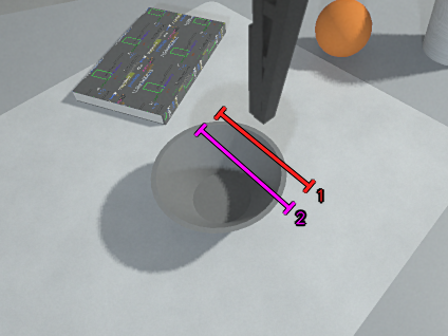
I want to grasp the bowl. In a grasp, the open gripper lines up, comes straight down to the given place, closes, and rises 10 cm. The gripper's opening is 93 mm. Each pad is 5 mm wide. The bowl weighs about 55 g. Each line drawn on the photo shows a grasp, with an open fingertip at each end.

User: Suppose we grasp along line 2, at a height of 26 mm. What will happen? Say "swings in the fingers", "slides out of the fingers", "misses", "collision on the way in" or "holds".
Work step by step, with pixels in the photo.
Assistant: Open fingertips: [200, 129] and [289, 208]
Way in: clear.
The fingers overlap it by 11 mm from their tips.
Width at the pads: 82 mm
Once gripped, the pads press on it about 15° from head-on.
Weight: about 55 g
Center of mass: [220, 187], 20 mm horizontally from the middle of where it's gripped
The pads can hold that.
Answer: holds
